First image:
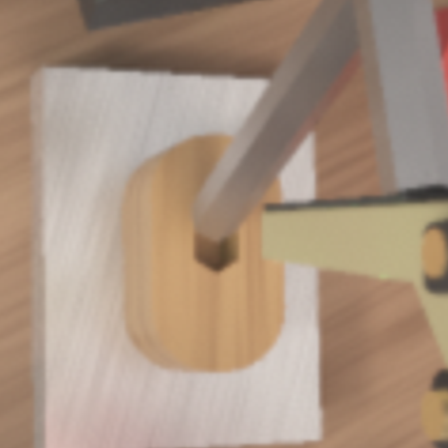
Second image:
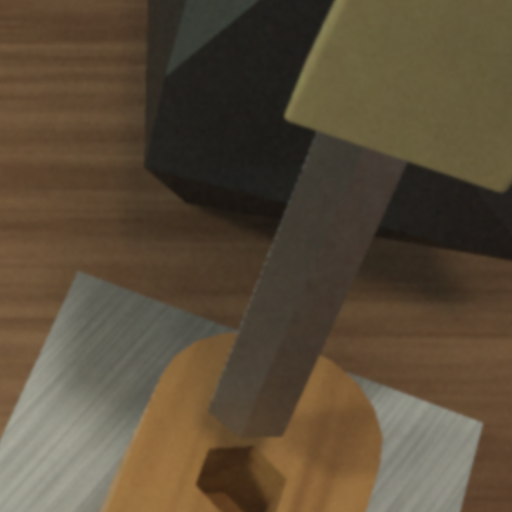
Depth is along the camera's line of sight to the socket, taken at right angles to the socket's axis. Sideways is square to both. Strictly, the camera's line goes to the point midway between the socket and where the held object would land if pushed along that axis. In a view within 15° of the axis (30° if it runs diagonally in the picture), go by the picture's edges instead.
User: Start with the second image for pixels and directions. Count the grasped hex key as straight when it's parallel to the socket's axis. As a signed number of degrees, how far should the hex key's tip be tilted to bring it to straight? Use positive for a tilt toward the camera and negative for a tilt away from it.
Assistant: -14.6°
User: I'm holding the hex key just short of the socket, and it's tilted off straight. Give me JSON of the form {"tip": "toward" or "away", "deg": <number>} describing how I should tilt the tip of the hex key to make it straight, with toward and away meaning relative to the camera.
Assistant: {"tip": "away", "deg": 14.6}
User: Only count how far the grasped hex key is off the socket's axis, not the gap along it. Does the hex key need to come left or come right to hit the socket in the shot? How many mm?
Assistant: Right, 2.9 mm
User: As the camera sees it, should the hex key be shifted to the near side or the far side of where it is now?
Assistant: the near side
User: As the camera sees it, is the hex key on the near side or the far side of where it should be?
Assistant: the far side
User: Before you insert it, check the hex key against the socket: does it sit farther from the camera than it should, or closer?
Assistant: Farther
